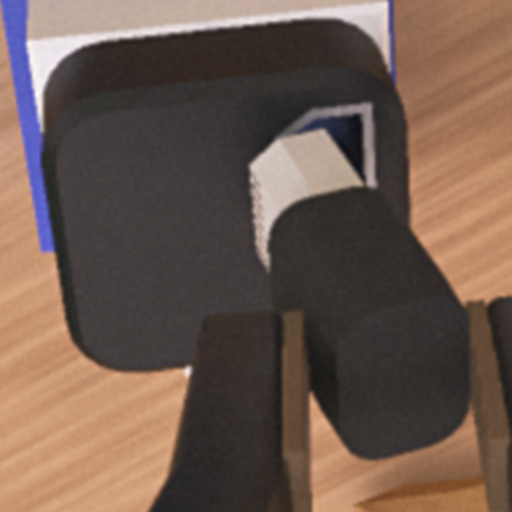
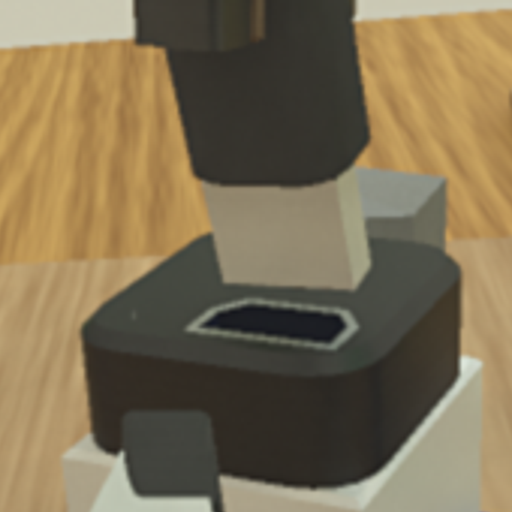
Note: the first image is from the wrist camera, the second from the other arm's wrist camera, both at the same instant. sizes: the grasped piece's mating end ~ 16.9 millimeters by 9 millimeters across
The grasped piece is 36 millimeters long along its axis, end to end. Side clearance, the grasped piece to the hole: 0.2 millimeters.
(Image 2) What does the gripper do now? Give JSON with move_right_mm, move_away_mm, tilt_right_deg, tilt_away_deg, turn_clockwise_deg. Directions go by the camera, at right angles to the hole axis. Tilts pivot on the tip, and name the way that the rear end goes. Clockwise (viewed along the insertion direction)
{"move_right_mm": -3.1, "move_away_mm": -4.0, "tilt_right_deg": 8, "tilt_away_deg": 9, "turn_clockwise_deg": 0}

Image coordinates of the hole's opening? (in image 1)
(326, 181)

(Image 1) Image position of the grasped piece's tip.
(290, 198)

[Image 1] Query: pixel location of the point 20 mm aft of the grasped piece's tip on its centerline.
(349, 292)

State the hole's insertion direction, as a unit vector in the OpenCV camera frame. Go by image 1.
[-0.11, -0.51, 0.86]

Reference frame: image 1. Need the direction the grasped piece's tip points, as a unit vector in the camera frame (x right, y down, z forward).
[-0.31, -0.52, 0.80]

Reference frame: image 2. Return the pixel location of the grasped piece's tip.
(302, 267)

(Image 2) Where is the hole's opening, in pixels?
(278, 322)

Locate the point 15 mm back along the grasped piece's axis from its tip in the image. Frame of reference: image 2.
(280, 153)

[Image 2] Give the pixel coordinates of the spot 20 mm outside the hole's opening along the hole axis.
(270, 156)

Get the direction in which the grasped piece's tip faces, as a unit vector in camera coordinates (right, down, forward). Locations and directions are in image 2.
[0.21, 0.78, 0.59]

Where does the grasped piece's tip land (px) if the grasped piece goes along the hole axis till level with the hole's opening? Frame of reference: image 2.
(304, 308)

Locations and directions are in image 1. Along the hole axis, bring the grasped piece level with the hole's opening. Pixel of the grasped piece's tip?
(285, 177)
